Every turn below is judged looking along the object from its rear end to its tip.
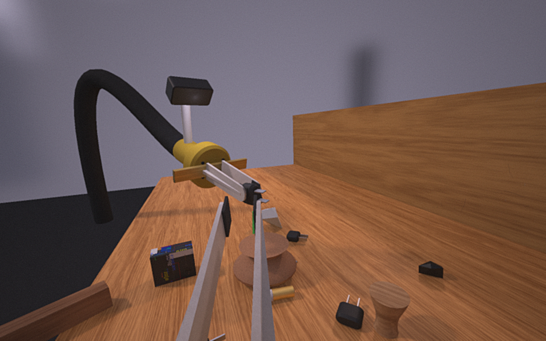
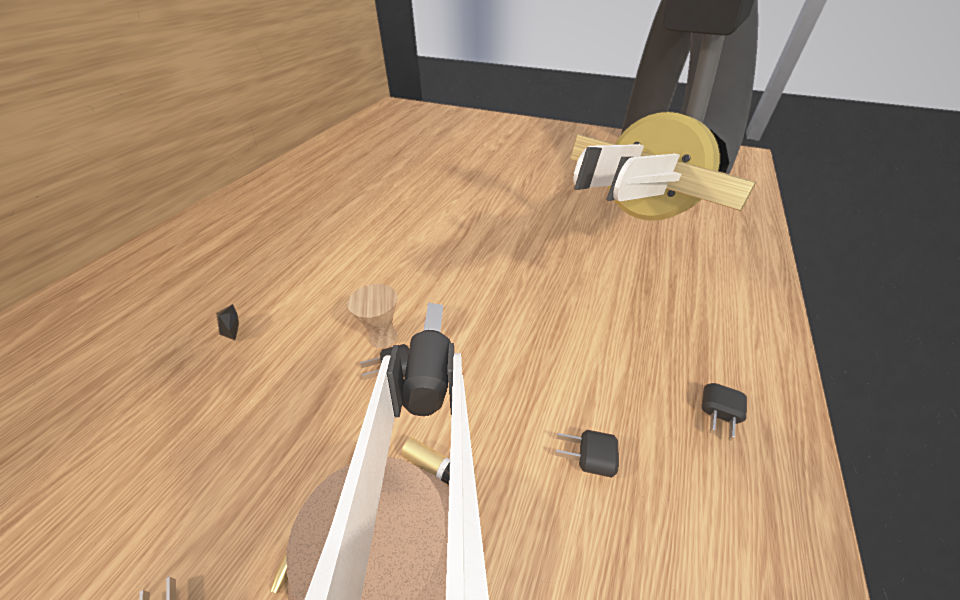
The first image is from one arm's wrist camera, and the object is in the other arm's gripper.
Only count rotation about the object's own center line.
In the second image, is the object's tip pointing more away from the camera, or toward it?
Away

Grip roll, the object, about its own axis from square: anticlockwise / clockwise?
Clockwise

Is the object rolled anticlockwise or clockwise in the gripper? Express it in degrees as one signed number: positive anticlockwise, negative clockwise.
-12
